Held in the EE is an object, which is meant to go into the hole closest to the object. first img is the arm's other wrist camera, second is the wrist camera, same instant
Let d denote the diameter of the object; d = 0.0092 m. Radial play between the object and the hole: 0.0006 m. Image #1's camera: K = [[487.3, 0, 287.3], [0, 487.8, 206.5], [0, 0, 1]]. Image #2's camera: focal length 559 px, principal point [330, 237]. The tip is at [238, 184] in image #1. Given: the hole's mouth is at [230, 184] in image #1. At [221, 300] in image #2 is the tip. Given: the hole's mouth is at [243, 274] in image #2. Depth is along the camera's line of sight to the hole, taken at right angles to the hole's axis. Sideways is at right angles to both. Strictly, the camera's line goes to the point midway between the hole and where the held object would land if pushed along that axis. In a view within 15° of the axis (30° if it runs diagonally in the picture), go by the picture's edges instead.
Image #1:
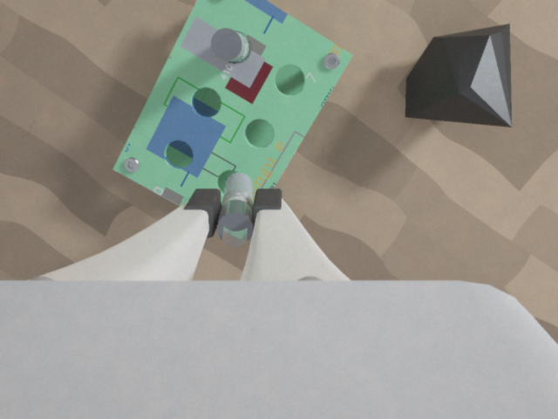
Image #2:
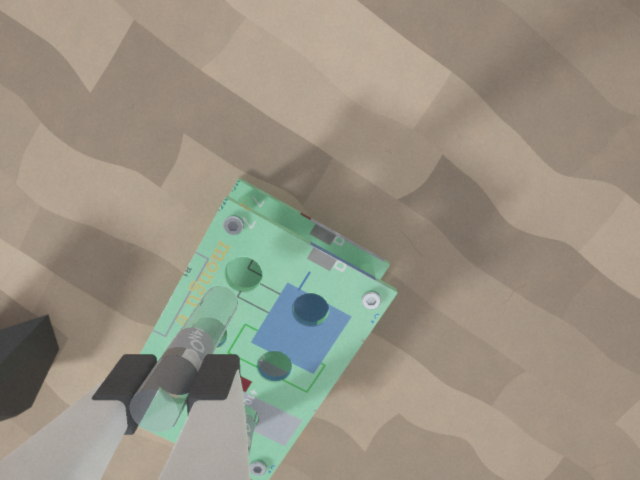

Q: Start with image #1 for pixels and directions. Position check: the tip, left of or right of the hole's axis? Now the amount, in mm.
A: Right, 4.3 mm
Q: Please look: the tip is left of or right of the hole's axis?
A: Right
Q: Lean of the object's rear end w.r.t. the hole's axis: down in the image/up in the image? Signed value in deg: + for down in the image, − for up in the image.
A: 0
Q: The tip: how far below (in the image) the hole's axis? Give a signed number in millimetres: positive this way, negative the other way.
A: -2.5
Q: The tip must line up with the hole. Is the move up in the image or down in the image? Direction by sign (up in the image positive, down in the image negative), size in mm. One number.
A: -2.5
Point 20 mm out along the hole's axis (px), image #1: [223, 198]
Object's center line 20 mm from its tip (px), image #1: [237, 200]
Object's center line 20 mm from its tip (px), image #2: [198, 337]
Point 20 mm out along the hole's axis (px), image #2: [232, 306]
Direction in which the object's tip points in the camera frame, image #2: [0.08, -0.32, 0.94]
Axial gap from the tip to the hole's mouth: 11.6 mm
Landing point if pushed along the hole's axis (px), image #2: [229, 282]
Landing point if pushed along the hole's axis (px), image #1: [241, 177]
